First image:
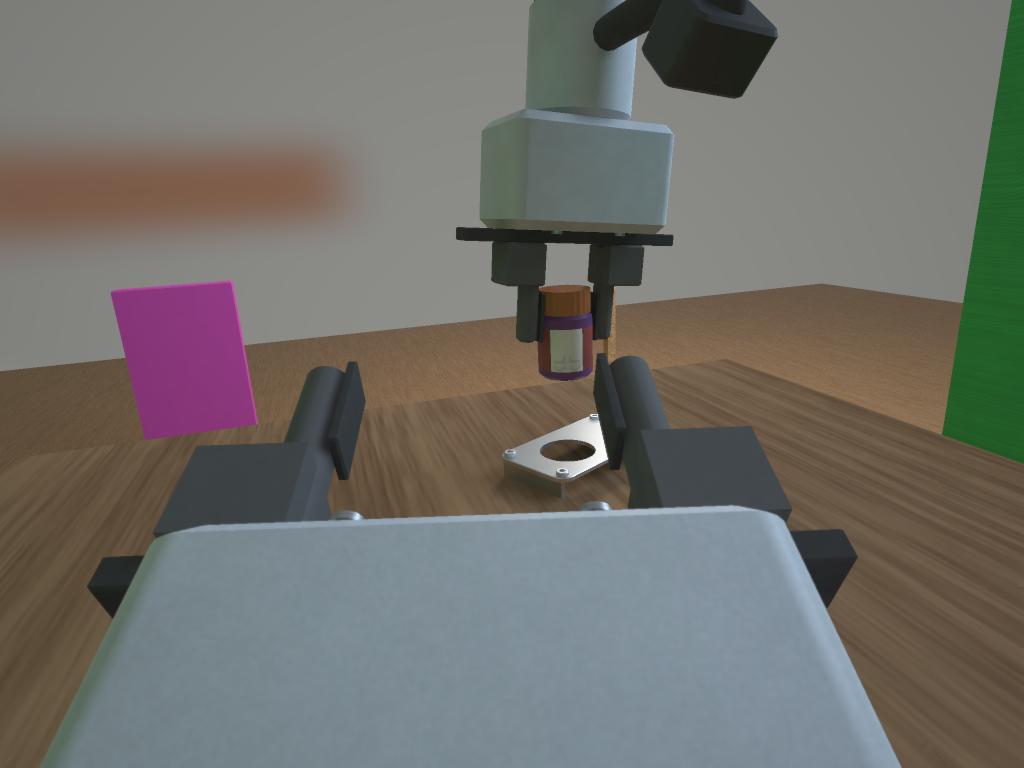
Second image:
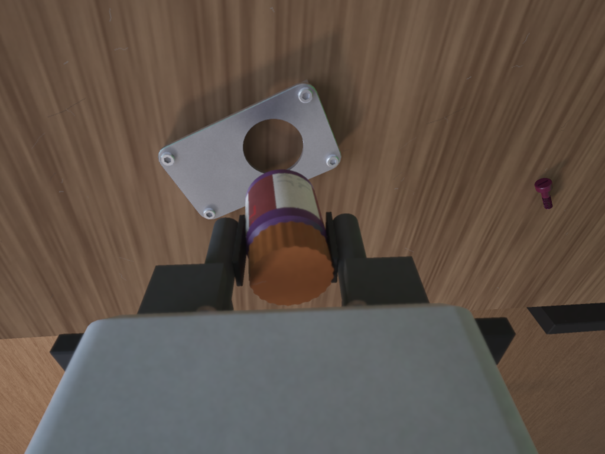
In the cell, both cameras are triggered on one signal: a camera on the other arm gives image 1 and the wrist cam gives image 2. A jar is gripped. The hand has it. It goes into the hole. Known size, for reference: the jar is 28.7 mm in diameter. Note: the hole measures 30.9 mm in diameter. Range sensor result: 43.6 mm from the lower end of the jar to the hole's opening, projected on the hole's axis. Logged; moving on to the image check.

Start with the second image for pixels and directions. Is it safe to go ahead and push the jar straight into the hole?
Yes. It's lined up and straight, so push it straight in.
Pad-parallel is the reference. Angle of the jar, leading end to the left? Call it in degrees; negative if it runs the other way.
5
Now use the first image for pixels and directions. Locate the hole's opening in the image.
[567, 450]
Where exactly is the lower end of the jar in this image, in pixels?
[565, 374]
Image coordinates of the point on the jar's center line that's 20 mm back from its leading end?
[564, 337]
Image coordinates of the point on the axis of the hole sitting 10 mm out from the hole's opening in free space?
[567, 433]
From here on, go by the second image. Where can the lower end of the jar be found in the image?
[280, 197]
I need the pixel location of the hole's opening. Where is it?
[273, 148]
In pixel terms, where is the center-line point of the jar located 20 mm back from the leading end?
[284, 227]
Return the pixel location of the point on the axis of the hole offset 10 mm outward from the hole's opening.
[274, 157]
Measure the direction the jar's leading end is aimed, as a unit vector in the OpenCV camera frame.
[-0.13, -0.63, 0.77]
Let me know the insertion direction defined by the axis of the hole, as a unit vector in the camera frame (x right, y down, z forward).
[-0.13, -0.63, 0.77]
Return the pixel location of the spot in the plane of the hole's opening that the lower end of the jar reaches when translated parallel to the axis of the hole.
[273, 148]
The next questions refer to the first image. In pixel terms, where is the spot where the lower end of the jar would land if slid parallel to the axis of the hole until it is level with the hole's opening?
[567, 450]
